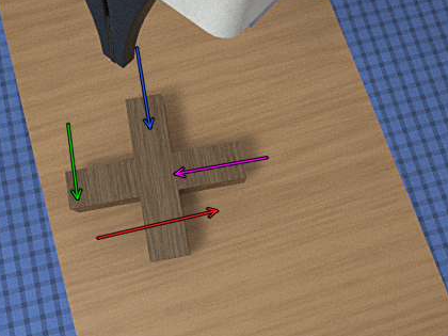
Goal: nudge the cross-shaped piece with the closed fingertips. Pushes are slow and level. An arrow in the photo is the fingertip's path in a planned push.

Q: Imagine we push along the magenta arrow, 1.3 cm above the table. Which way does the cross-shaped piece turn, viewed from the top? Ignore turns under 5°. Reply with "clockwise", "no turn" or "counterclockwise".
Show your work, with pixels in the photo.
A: The push goes from (267, 157) to (175, 173).
In the photo, it goes mostly left.
The center of mass is at (157, 177).
The push's line passes through the center of mass.
Pushing left, through the center of mass, slides it with almost no turn.
Answer: no turn
